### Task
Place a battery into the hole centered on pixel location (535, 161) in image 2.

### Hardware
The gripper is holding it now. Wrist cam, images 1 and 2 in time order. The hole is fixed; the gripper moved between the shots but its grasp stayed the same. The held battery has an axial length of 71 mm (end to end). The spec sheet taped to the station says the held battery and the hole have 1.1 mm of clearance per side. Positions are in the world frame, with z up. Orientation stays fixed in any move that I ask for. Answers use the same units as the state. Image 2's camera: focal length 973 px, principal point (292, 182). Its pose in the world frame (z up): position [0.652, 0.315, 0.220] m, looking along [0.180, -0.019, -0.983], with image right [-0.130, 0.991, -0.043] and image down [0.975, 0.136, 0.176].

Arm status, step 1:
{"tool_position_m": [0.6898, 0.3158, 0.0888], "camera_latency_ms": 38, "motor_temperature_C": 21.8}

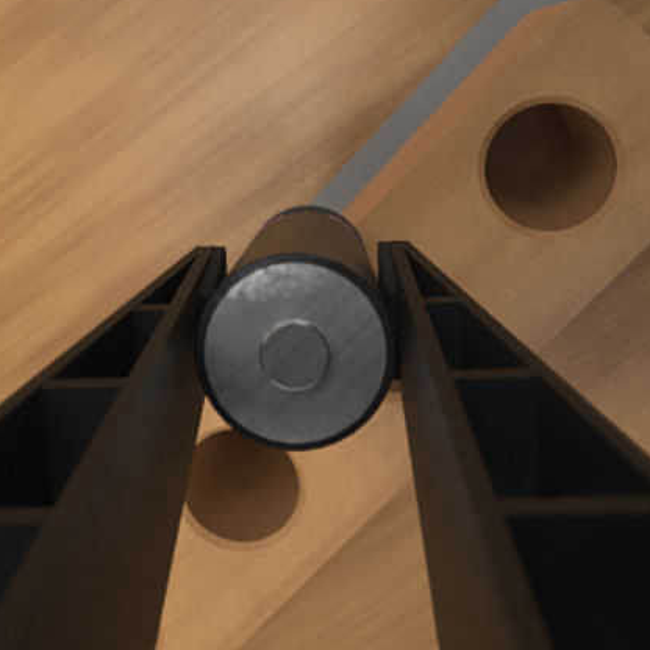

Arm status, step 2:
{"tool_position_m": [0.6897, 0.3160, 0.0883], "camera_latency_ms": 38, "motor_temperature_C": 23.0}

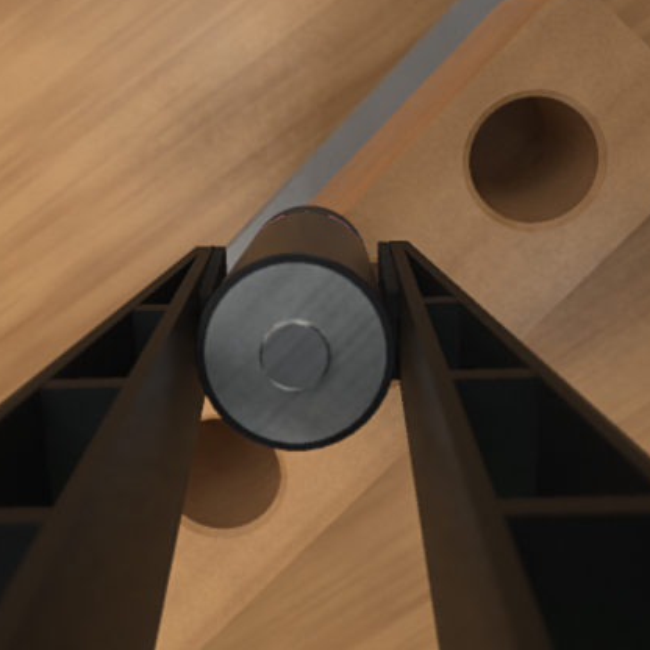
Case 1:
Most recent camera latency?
38 ms
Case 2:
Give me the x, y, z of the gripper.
[0.6897, 0.3160, 0.0883]
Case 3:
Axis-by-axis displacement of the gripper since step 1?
[-0.0001, 0.0002, -0.0005]
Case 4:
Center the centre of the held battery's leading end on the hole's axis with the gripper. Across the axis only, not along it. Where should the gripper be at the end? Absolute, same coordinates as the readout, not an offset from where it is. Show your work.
Now at [0.6897, 0.3160, 0.0883]
Move by [-0.0224, 0.0378, 0.0000]
x: 0.6897 - 0.0224 = 0.6673
y: 0.3160 + 0.0378 = 0.3538
z: 0.0883 + 0.0000 = 0.0883
So: [0.6673, 0.3538, 0.0883]
